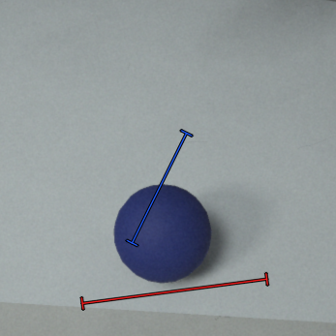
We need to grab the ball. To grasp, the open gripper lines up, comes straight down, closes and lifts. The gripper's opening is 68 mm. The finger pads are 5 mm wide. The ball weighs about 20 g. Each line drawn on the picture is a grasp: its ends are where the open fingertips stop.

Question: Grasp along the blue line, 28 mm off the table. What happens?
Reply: A finger hits the ball on the way in.
